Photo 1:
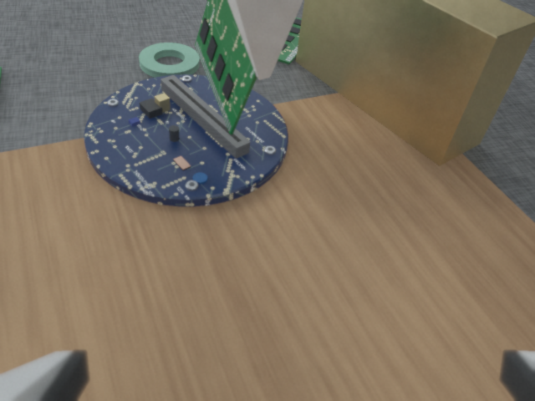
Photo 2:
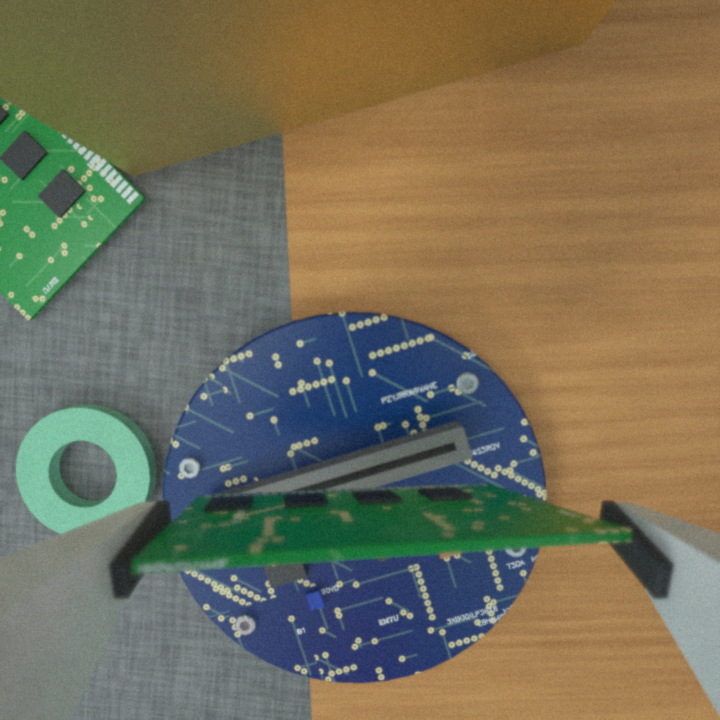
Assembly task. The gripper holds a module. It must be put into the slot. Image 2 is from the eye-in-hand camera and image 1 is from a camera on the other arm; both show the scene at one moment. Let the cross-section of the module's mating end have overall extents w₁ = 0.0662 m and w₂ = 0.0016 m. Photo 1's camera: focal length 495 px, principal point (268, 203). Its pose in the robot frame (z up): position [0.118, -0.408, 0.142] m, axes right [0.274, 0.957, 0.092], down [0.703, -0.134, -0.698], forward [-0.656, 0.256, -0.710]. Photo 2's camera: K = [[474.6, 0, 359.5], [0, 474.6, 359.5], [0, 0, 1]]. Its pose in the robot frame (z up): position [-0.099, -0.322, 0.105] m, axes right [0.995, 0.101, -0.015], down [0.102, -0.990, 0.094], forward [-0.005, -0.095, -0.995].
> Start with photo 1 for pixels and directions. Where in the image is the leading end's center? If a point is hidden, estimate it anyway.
(212, 87)
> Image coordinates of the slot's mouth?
(202, 108)
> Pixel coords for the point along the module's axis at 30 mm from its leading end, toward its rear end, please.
(229, 38)
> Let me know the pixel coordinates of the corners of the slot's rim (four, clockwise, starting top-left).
(168, 80), (172, 79), (241, 140), (237, 141)
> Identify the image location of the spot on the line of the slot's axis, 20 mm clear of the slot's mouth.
(202, 76)
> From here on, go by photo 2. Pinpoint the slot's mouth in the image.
(332, 482)
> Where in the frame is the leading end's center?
(350, 492)
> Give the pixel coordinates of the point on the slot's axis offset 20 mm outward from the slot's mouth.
(326, 514)
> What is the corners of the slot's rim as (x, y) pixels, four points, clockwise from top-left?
(213, 514), (452, 442), (455, 450), (215, 522)
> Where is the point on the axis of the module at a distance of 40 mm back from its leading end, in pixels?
(391, 535)
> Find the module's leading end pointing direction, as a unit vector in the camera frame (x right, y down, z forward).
[-0.16, 0.12, 0.98]
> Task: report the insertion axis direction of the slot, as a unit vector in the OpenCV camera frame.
[0.01, -0.09, 1.00]
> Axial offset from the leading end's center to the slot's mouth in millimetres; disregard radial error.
16.1 mm
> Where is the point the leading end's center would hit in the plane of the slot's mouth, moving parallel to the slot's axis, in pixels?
(353, 469)
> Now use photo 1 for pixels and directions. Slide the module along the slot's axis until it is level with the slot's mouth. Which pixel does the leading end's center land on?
(212, 113)
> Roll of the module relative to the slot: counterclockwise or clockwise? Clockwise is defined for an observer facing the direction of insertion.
clockwise
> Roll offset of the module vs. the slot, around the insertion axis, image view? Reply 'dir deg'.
cw 17
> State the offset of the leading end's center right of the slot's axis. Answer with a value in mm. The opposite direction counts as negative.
5.0
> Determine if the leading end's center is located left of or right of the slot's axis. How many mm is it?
right, 5.0 mm
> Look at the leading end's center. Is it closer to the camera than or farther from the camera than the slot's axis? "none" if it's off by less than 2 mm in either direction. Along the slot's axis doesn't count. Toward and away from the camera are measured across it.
closer
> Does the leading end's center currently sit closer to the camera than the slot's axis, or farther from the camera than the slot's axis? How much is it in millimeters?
closer, 4.0 mm
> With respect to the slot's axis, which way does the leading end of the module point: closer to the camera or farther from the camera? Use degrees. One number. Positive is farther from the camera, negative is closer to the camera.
7
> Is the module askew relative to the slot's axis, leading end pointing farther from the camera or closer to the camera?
farther
